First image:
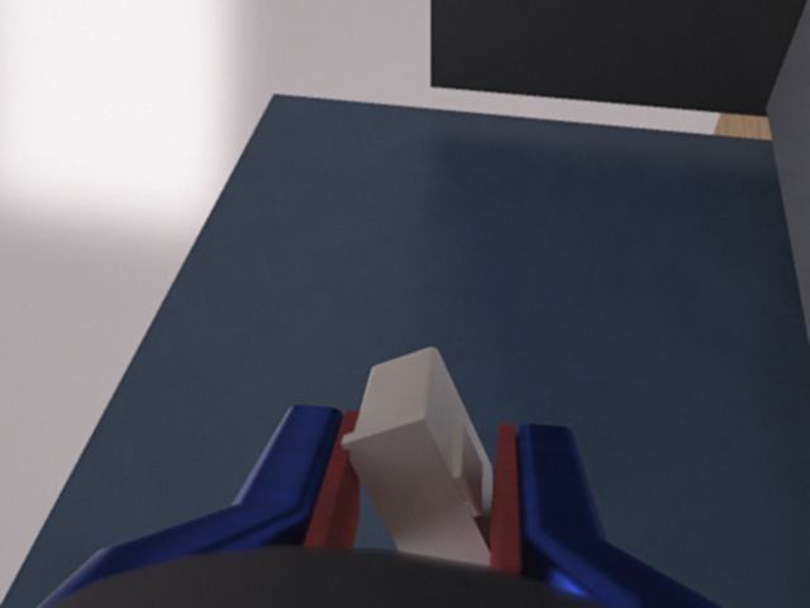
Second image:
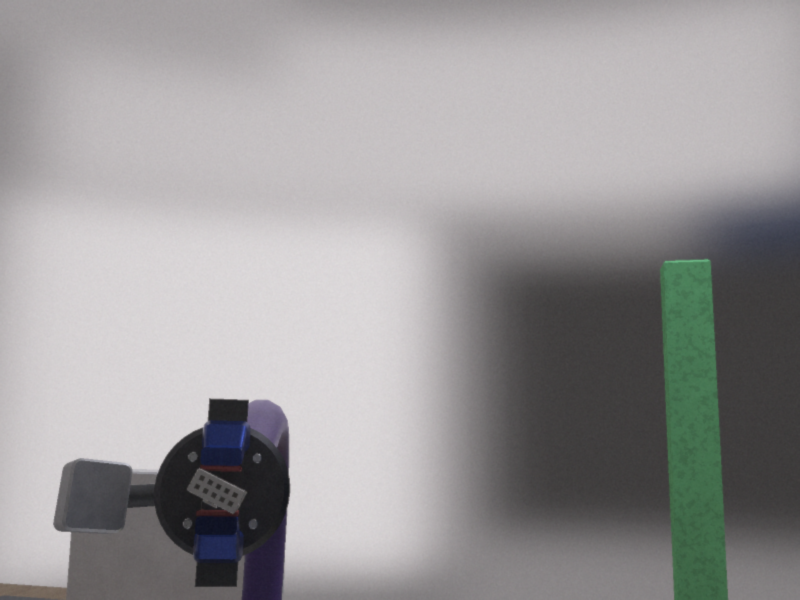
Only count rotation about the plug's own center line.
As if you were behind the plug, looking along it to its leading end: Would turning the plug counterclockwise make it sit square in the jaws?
No
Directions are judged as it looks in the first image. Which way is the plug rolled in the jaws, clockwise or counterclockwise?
Counterclockwise
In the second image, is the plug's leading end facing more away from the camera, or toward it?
Toward
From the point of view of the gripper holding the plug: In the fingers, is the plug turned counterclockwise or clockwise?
Counterclockwise
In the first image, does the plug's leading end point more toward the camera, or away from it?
Away
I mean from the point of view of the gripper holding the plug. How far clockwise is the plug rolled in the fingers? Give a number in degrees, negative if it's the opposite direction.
-25
